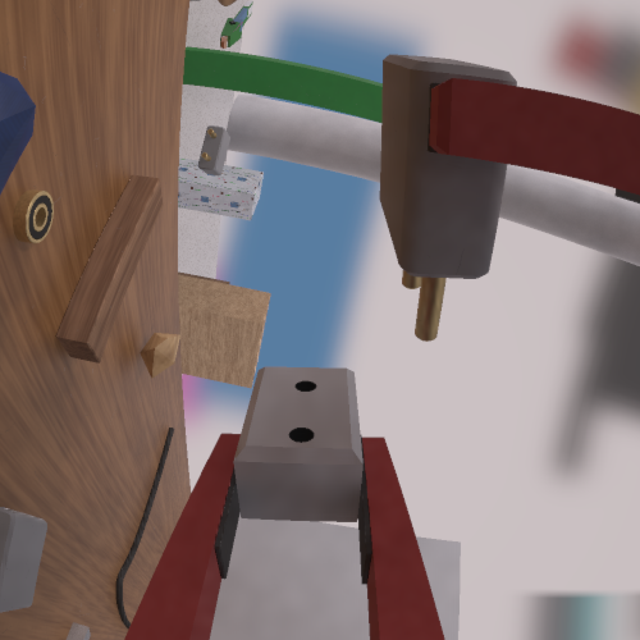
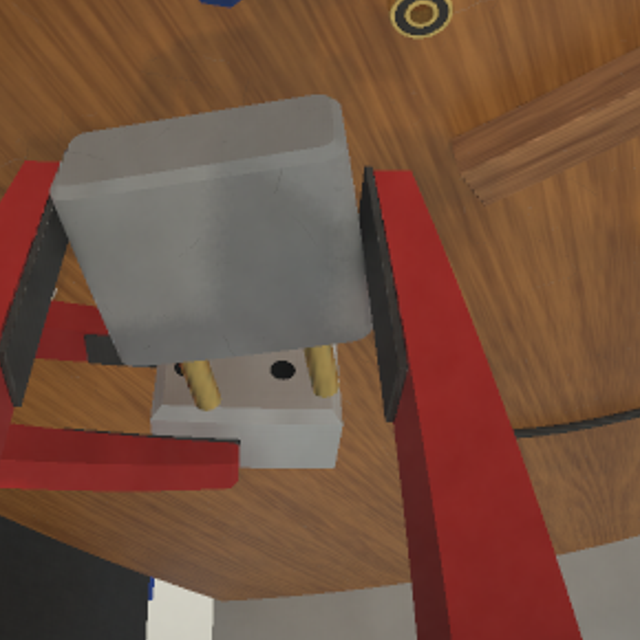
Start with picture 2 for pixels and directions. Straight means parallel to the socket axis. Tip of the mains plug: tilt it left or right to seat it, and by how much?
Left by 13°

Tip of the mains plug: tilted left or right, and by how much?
Right by 13°

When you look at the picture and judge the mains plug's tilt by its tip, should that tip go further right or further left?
The tip should go further left.

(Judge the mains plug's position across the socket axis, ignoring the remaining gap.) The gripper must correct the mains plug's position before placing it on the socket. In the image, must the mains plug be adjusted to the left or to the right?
To the left

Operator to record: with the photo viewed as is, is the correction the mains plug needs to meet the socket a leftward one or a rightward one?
Leftward

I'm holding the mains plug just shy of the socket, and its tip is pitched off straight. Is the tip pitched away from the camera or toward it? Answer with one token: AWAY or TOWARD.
TOWARD

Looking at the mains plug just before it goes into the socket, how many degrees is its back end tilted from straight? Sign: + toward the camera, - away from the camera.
-2°

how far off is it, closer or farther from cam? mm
closer, 23.2 mm

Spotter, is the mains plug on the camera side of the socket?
Yes
